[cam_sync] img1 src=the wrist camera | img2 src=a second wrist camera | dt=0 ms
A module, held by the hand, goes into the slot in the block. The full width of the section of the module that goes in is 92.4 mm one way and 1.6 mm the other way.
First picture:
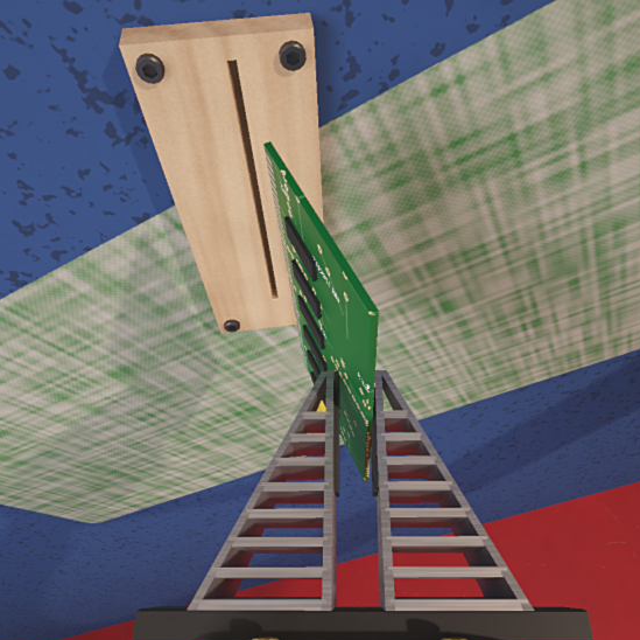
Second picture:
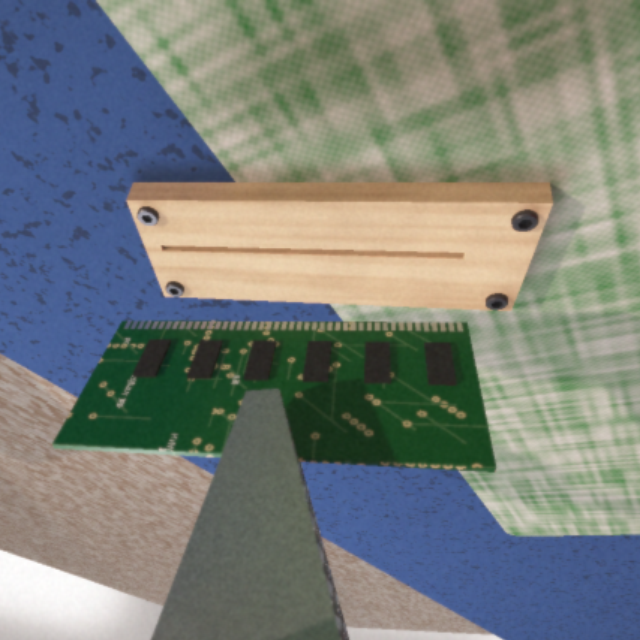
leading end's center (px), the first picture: (291, 282)
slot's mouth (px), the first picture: (258, 208)
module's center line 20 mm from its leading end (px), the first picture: (321, 336)
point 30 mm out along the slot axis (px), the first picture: (264, 279)
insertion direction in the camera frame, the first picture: [-0.13, -0.82, 0.56]
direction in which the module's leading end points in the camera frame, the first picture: [-0.43, -0.76, 0.49]
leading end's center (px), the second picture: (284, 323)
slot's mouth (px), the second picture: (305, 252)
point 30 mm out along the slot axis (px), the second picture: (293, 330)
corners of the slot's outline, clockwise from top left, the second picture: (166, 246), (458, 253), (457, 258), (168, 251)
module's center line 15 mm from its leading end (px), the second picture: (277, 358)
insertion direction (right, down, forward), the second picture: [0.16, -0.83, 0.53]
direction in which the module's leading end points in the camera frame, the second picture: [0.17, -0.63, 0.76]
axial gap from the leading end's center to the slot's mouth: 33 mm
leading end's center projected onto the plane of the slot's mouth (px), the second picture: (298, 233)
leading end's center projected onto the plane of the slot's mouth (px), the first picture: (282, 201)
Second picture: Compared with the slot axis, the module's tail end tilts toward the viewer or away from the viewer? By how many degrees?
toward, 18°
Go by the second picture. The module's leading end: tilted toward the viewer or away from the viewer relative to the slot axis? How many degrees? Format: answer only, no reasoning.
away, 18°
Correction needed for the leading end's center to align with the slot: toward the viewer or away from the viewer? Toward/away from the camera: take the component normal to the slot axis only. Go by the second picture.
away
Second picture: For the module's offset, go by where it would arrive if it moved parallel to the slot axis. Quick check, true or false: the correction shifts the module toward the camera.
False
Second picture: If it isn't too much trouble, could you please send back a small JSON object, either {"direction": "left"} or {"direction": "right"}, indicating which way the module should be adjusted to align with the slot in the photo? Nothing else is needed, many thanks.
{"direction": "right"}
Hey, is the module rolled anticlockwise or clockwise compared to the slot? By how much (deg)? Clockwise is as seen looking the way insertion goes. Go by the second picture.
anticlockwise, 2°
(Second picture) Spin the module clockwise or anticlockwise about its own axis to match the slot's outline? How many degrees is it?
clockwise, 2°
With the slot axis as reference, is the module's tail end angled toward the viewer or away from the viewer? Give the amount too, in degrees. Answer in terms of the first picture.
away, 1°
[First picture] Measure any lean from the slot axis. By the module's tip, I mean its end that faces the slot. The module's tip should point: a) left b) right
b
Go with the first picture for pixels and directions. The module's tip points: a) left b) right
a
